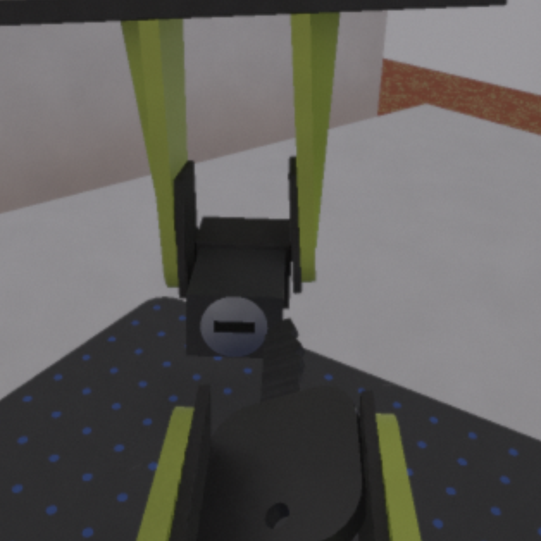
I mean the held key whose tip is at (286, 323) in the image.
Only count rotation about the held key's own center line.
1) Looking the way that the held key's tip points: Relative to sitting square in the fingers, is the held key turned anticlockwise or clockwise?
Anticlockwise

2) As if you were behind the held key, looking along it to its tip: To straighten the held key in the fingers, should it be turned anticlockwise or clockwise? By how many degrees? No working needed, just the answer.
22° clockwise

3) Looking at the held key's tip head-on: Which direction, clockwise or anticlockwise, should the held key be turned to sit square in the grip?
Anticlockwise
